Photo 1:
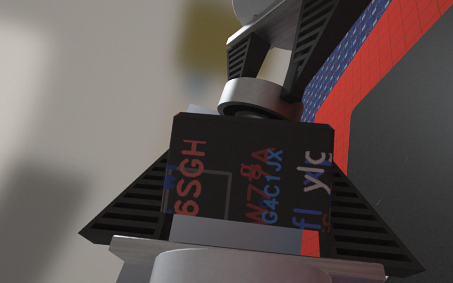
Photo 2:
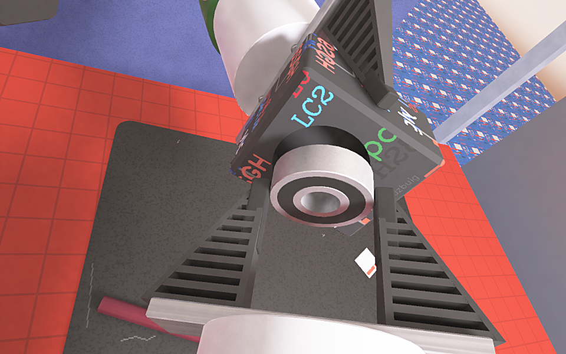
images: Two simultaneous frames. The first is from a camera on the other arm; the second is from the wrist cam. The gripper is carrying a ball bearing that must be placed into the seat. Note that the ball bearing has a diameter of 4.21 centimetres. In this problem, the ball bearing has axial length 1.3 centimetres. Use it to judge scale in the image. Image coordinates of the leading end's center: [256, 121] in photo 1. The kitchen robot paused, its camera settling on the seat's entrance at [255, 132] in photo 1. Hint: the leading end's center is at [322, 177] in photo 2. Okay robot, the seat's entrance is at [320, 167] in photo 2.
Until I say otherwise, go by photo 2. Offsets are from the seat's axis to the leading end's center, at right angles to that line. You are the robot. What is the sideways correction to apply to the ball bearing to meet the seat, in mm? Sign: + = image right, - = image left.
-1.1 mm
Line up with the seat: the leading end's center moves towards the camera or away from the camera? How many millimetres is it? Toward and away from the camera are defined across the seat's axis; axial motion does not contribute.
towards, 0.8 mm
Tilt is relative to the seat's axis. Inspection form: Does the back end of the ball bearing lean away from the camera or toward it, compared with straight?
The back end leans 14° away from the camera.
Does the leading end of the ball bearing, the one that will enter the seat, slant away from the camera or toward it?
toward
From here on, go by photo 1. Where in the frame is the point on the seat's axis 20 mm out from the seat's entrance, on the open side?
[258, 93]
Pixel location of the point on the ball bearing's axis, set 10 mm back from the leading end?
[261, 104]
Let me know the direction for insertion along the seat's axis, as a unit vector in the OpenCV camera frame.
[-0.11, 0.98, -0.15]
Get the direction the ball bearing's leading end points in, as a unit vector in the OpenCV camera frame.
[-0.32, 0.92, -0.23]
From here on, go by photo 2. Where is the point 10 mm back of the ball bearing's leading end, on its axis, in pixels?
[320, 197]
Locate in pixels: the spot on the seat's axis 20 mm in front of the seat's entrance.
[318, 198]
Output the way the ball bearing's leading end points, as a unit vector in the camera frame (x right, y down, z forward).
[0.13, -0.80, 0.58]
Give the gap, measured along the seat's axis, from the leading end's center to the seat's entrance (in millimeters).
5.8 mm
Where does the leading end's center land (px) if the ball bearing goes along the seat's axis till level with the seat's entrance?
[322, 169]
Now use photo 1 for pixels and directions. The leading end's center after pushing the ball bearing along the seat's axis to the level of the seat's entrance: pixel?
[255, 132]
